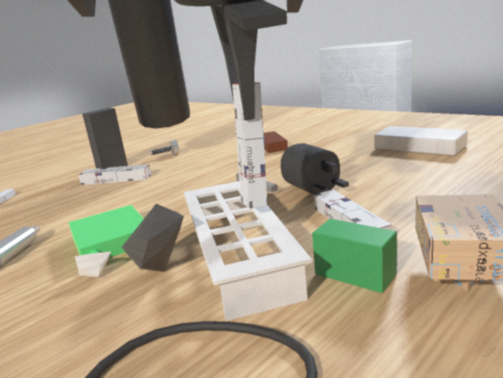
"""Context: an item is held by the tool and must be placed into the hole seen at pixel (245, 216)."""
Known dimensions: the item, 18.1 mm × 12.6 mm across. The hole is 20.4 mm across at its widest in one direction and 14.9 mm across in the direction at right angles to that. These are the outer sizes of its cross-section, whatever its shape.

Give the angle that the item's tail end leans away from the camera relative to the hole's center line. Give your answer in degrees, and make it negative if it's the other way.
+6

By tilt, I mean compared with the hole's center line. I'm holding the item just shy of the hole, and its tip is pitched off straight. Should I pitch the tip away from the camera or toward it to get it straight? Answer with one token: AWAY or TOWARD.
AWAY

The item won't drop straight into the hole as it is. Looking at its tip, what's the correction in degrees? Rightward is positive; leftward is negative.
+3°

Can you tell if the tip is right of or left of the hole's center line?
Right

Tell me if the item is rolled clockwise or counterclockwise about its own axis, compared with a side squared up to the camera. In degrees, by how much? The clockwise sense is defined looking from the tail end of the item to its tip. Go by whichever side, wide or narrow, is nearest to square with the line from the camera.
18° counterclockwise
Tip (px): (254, 204)
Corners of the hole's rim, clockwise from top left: (231, 212), (252, 208), (260, 219), (238, 224)
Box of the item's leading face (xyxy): [241, 199, 266, 208]
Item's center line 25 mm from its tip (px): (251, 167)
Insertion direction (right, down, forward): [0.11, 0.93, 0.35]
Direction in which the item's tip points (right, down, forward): [0.06, 0.96, 0.26]
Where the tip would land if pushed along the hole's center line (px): (255, 213)
